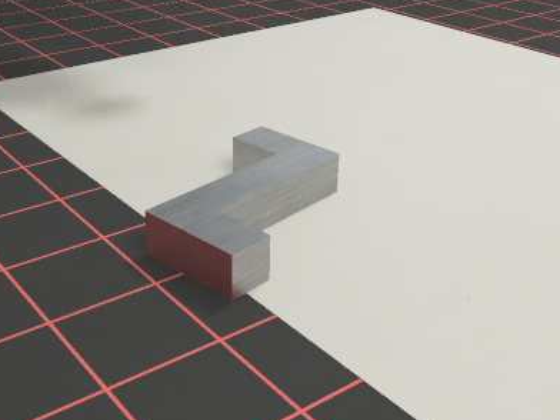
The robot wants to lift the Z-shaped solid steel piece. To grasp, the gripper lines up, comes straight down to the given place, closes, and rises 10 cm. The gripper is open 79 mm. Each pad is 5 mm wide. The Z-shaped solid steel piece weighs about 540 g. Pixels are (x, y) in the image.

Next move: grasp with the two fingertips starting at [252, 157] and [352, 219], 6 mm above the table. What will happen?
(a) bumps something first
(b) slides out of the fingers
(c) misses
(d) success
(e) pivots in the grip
a
